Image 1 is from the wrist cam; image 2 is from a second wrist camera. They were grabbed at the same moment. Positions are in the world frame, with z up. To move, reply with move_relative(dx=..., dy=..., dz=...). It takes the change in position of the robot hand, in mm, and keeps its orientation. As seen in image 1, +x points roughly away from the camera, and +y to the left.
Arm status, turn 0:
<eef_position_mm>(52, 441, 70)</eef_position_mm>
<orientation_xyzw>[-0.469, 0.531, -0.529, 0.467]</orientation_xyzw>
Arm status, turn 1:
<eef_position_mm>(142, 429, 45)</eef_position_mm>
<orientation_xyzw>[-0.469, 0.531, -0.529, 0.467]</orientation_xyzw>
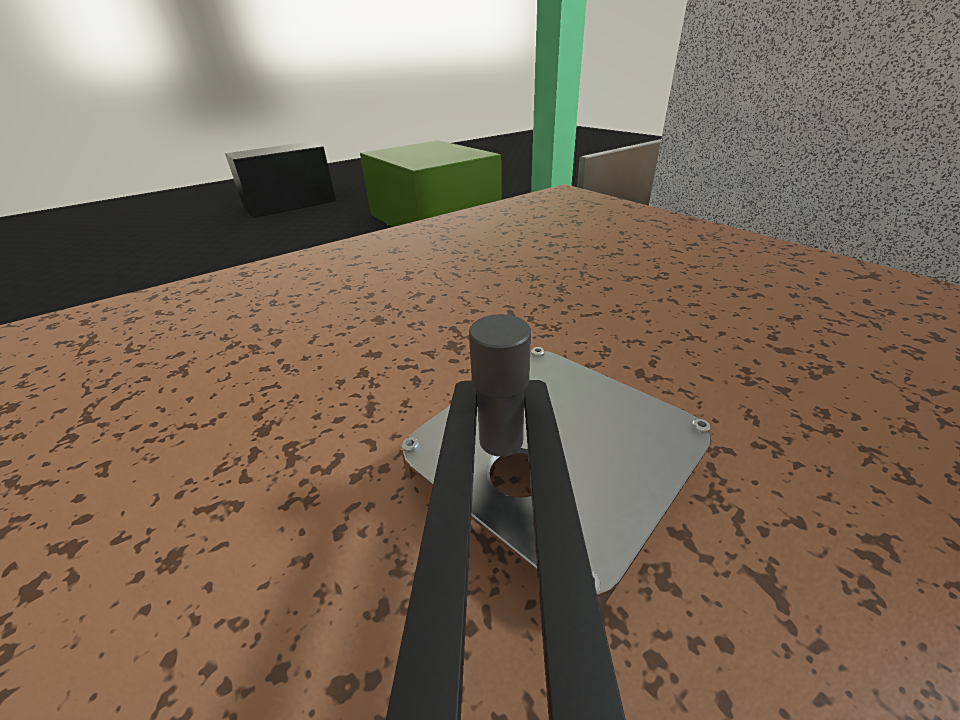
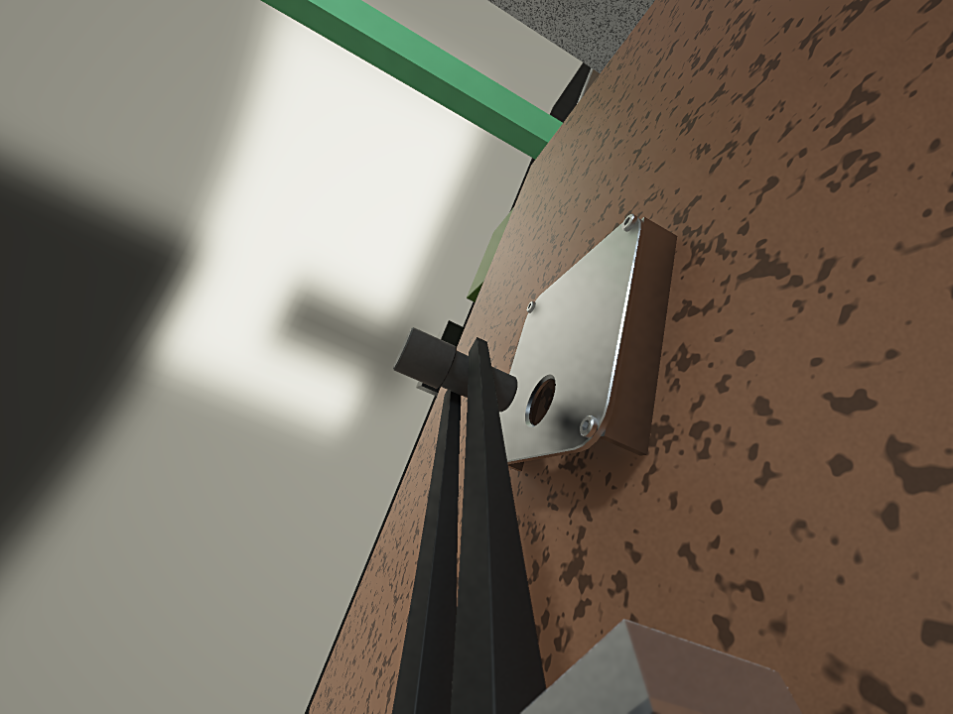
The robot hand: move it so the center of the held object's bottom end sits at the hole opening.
move_relative(dx=-5, dy=-5, dz=-10)
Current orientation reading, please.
[-0.469, 0.531, -0.529, 0.467]
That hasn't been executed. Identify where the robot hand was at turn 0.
(52, 441, 70)
